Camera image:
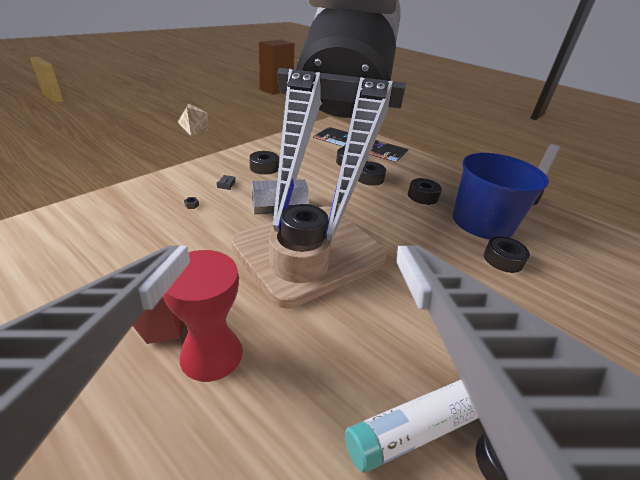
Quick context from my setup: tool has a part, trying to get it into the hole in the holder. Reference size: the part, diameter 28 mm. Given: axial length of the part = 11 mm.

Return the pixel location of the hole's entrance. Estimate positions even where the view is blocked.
[300, 236]

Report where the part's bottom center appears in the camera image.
[303, 232]

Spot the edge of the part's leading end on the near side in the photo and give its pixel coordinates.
[303, 245]

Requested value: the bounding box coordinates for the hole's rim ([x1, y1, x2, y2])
[277, 223, 324, 251]

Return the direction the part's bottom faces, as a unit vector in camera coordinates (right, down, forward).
[-0.08, 0.81, 0.59]

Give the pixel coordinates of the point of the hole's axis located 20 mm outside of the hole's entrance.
[302, 209]

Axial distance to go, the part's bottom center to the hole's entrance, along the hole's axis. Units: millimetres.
2.9 mm

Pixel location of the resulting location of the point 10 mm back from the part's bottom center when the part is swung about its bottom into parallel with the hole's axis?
[304, 218]

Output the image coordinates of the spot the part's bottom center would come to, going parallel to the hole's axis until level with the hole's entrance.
[303, 235]

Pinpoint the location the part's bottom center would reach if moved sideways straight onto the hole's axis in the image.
[300, 233]

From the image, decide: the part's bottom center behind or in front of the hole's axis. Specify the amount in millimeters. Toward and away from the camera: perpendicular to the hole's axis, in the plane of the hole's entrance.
1.2 mm behind

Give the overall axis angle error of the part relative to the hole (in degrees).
1
